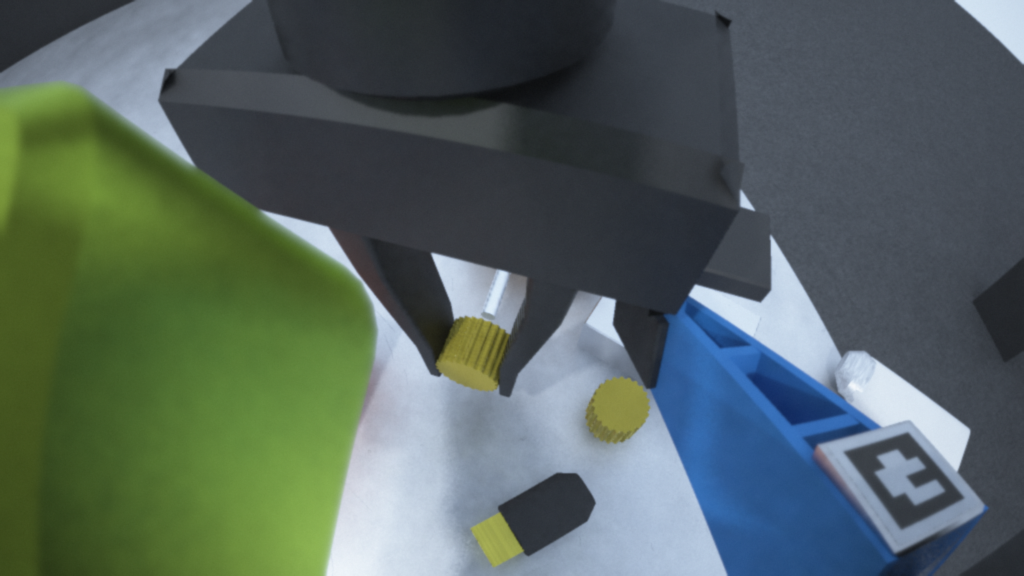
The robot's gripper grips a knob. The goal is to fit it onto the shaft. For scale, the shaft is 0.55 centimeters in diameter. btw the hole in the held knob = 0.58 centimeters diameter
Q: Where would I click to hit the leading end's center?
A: (483, 333)

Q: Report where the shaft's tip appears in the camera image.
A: (488, 316)

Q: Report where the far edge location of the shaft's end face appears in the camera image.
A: (487, 319)

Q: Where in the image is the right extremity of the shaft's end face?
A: (495, 318)

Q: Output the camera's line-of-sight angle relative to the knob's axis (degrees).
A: 66

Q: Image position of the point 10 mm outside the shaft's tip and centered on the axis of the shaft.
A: (479, 340)

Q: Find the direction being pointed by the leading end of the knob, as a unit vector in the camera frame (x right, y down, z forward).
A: [0.31, -0.81, 0.50]

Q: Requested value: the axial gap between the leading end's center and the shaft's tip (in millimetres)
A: 6.4

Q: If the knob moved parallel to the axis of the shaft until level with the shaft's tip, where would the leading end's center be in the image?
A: (488, 318)

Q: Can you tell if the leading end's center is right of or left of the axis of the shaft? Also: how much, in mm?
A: 0.5 mm right

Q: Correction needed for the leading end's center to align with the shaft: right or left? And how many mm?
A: 0.5 mm left

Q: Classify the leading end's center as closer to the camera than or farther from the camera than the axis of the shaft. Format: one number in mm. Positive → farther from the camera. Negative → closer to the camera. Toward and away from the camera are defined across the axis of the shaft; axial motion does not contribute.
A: 1.3

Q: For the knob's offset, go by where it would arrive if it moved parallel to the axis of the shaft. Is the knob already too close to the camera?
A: No

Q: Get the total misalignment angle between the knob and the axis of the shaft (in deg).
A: 2
